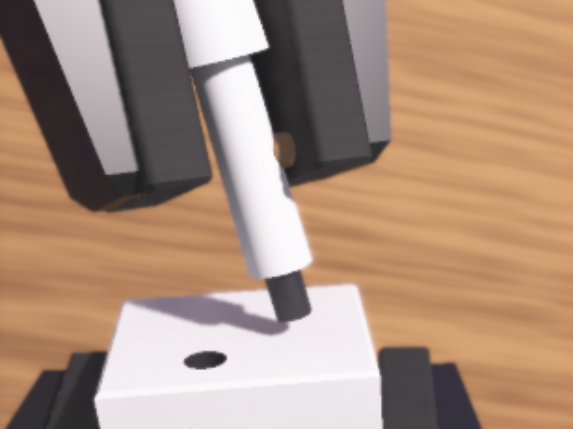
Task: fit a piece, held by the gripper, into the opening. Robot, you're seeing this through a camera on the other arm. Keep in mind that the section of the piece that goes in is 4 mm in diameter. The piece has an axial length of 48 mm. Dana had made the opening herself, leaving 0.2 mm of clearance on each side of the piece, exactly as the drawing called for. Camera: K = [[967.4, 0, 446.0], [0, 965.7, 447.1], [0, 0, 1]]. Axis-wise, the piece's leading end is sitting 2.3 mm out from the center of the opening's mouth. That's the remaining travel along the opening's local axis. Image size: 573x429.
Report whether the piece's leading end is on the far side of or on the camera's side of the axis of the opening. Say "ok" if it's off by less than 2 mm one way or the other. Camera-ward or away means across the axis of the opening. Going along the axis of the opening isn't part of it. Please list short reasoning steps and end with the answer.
Tip at [294, 315], opening at [205, 359]
Gap along the axis ≈ 2.3 mm
Pushed straight in, it lands at [296, 334]
Its miss has a component of 16.8 px away from the camera
Scale that way ≈ 3.89 px/mm
Offset = 16.8 / 3.89 = 4.3 mm
=> Far side
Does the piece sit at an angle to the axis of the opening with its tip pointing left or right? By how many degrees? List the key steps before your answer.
Tip at [294, 315]
30 mm back along its center line: [206, 18]
If it were straight, that would be at [268, 13]
The difference has a component of 61.6 px left
At about 10.92 px/mm, that's 61.6 / 10.92 = 5.6 mm
Its tail end leans asin(5.6 / 30) = 11° that way, so its tip points right
=> Right, 11°
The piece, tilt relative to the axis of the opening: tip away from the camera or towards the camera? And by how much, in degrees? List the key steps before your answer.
If it were straight, the piece would be seen about 67° from end-on
It's seen about 74° from end-on
Its tail end leans 74 - 67 = 7° away from the camera, so its tip points towards the camera
=> Towards, 7°
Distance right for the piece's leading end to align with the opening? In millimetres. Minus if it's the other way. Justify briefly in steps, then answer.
Tip at [294, 315], opening at [205, 359]
Gap along the axis ≈ 2.3 mm
Pushed straight in, it lands at [296, 334]
Its miss has a component of 93.5 px right
Scale that way ≈ 9.58 px/mm
Offset = 93.5 / 9.58 = 9.8 mm
=> -9.8
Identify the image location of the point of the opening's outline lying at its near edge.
[205, 368]
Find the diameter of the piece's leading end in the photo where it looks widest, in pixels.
37 px
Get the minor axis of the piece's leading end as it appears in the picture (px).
10 px
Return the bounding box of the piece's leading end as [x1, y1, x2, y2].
[277, 308, 312, 322]
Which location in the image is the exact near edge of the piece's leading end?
[295, 320]
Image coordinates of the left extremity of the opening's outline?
[183, 361]
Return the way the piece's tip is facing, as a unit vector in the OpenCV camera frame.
[0.21, 0.87, 0.44]
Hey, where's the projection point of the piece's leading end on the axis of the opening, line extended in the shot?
[202, 340]
